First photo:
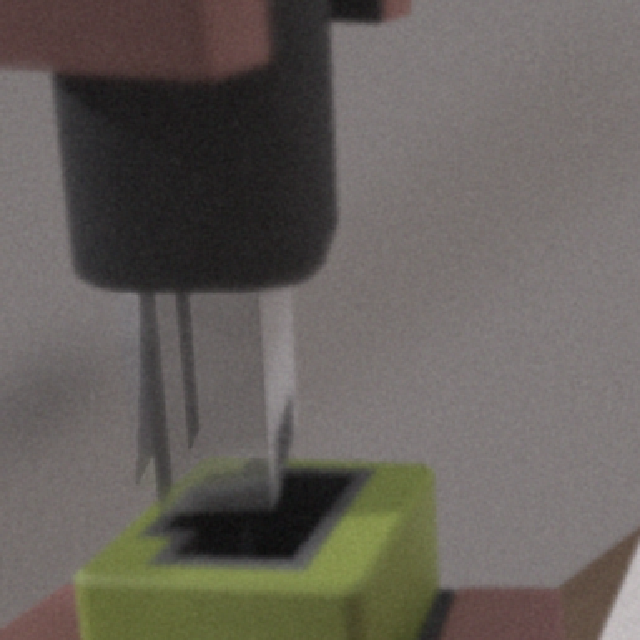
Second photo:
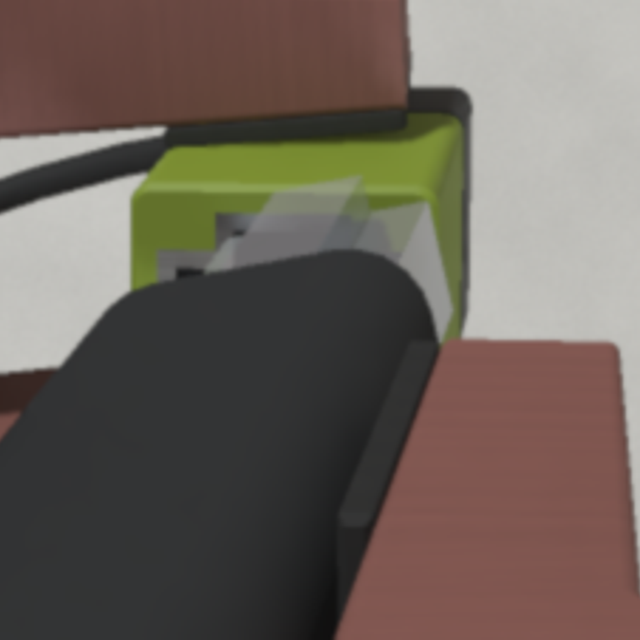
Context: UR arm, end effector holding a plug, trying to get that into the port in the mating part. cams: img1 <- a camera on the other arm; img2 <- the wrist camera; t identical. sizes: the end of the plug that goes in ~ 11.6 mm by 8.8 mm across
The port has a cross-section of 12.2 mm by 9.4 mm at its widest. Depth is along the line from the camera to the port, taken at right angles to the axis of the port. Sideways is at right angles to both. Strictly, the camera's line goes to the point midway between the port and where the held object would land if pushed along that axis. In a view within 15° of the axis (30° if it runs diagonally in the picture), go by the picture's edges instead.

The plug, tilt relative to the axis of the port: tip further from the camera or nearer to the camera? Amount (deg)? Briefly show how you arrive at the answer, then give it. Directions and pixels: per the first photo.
If it were straight, the plug would be seen about 67° from end-on
It's seen about 63° from end-on
Its tail end leans 67 - 63 = 4° nearer to the camera, so its tip points further from the camera
Answer: Further, 4°

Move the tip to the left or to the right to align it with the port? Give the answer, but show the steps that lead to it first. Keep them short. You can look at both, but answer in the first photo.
Tip at (234, 469), port at (272, 512)
Gap along the axis ≈ 1.3 mm
Pushed straight in, it lands at (235, 487)
Its miss has a component of 34.2 px to the left
Scale that way ≈ 16.5 px/mm
Offset = 34.2 / 16.5 = 2.1 mm
Answer: Right

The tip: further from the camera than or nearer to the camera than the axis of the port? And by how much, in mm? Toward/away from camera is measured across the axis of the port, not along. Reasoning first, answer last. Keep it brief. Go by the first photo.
The first photo: tip at (234, 469), port at (272, 512)
The second photo: tip at (341, 273), port at (283, 329)
Let g be the gap along the axis, d the offset away from the first photo's camera, and s the offset to the right in the first photo
s ≈ -2.1 mm
In the first photo it looks 3.1 mm out along the axis: 0.91 g + 0.42 d + 0.01 s = 3.1
In the second photo it looks -4.0 mm out along the axis: 0.39 g - 0.69 d + 0.61 s = -4.0
Solving: g = 1.3 mm, d = 4.7 mm
Answer: Further, 4.7 mm

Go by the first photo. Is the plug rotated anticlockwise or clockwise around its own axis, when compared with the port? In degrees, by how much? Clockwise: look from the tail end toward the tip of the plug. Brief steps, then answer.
Across its tip, its midline runs from (163, 471) to (303, 467)
Matched to the port, that would run from (168, 464) to (299, 474)
So it's rolled about 13° anticlockwise
Answer: Anticlockwise, 13°
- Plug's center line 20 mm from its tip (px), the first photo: (212, 172)
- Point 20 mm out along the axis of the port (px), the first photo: (246, 200)
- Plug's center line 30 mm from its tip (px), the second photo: (188, 554)
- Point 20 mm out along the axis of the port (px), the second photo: (206, 488)
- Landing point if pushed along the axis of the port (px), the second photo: (344, 265)

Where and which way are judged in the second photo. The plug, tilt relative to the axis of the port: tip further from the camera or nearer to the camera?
Nearer
